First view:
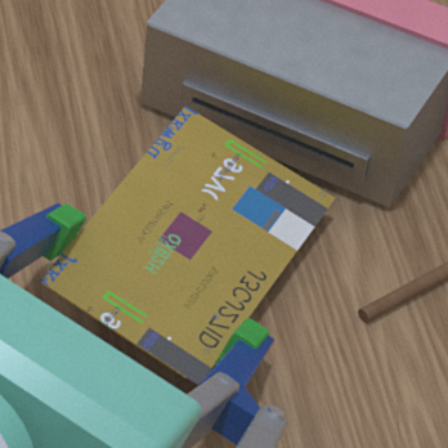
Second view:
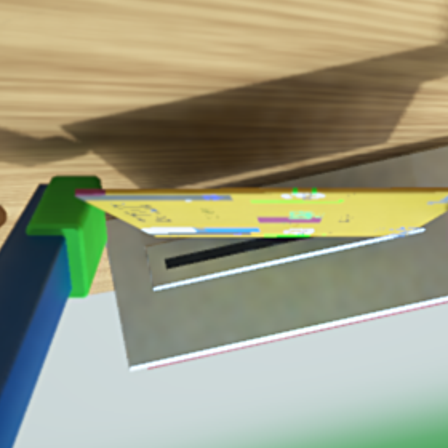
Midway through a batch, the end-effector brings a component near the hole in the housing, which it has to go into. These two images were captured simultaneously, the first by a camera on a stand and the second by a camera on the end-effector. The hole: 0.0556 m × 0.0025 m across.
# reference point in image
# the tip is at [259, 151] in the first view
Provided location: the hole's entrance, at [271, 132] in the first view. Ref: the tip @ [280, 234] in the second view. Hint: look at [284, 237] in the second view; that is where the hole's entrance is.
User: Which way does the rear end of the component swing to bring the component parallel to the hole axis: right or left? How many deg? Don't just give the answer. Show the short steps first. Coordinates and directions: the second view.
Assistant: Tip at [280, 234]
50 mm back along its center line: [278, 214]
If it were straight, that would be at [275, 215]
The difference has a component of 3.1 px right
At about 5.89 px/mm, that's 3.1 / 5.89 = 0.5 mm
Its rear end leans asin(0.5 / 50) = 1° that way, so its tip points left
So: left, 1°

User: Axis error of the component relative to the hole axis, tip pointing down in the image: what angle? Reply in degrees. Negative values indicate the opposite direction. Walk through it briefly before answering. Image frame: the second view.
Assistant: Tip at [280, 234]
50 mm back along its center line: [278, 214]
If it were straight, that would be at [275, 215]
The difference has a component of 0.7 px up in the image
At about 5.88 px/mm, that's 0.7 / 5.88 = 0.1 mm
Its rear end leans asin(0.1 / 50) = 0° that way
So: 0

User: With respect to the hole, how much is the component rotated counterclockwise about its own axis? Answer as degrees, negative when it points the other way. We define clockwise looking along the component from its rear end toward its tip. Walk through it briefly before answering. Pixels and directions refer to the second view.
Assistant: Across its tip, its midline runs from [163, 234] to [397, 233]
Matched to the hole, that would run from [165, 259] to [394, 209]
So it's rolled about 12° clockwise
So: -12

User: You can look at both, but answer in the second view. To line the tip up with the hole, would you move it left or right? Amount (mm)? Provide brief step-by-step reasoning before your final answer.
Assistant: Tip at [280, 234], hole at [284, 237]
Gap along the axis ≈ 9.3 mm
Pushed straight in, it lands at [281, 237]
Its miss has a component of 3.3 px left
Scale that way ≈ 4.39 px/mm
Offset = 3.3 / 4.39 = 0.8 mm
So: right, 0.8 mm

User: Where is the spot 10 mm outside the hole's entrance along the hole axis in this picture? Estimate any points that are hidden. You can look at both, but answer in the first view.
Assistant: [256, 151]

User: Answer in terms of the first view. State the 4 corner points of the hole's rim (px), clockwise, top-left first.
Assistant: [192, 96], [354, 163], [353, 169], [191, 101]

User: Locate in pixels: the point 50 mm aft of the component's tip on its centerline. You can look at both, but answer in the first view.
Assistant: [179, 253]

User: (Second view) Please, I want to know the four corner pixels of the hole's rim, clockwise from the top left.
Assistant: [164, 258], [402, 206], [404, 217], [166, 269]

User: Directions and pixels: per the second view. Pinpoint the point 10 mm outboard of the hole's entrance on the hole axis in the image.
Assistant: [284, 235]

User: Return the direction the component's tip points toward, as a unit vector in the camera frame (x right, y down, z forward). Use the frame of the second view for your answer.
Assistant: [0.00, 0.16, 0.99]

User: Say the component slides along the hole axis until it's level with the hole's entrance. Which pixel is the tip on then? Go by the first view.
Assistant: [273, 133]
